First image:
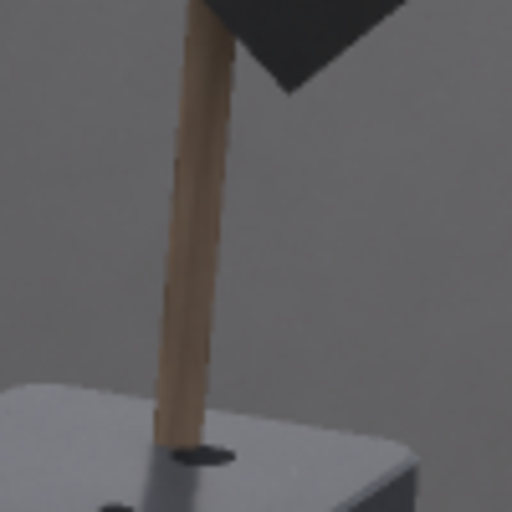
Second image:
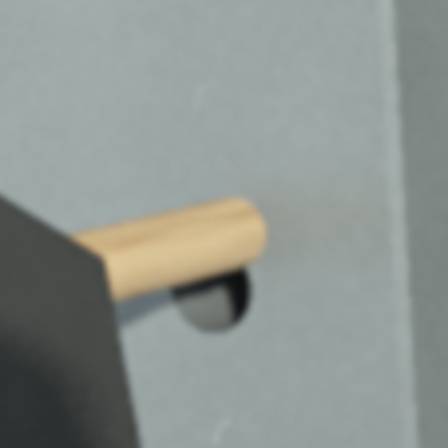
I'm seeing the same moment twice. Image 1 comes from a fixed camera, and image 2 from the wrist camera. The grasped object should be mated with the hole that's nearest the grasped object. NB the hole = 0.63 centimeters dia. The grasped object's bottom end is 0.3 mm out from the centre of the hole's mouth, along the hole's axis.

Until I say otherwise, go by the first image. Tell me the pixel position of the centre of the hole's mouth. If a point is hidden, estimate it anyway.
(203, 456)

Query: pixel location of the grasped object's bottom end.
(177, 441)

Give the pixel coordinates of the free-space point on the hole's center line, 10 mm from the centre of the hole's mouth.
(206, 359)

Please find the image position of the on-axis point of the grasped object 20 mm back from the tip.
(193, 245)

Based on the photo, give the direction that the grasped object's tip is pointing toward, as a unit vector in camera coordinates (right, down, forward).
[-0.14, 0.96, 0.23]

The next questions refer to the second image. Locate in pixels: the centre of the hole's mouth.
(210, 287)

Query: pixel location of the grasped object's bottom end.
(233, 232)

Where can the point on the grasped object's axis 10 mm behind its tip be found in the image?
(160, 251)

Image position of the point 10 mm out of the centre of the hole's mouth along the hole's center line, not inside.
(131, 303)

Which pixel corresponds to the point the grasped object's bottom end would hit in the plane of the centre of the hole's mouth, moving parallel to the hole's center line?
(235, 232)

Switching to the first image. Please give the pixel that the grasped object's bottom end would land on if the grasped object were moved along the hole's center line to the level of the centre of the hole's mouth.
(177, 444)

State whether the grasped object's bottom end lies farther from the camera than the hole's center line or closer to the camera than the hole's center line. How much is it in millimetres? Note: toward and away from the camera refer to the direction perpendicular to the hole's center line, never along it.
4 mm farther

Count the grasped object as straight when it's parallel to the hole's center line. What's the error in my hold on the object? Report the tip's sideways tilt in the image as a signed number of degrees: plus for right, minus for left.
-3°

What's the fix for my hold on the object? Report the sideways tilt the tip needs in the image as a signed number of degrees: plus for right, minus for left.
3°

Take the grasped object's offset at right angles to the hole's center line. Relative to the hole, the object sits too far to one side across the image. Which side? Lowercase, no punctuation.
left

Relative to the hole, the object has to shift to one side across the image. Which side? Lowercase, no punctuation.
right

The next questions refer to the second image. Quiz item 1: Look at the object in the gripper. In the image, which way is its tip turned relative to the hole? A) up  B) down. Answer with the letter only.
A

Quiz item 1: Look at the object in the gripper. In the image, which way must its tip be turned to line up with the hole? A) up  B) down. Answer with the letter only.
B

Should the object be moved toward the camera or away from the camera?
away from the camera
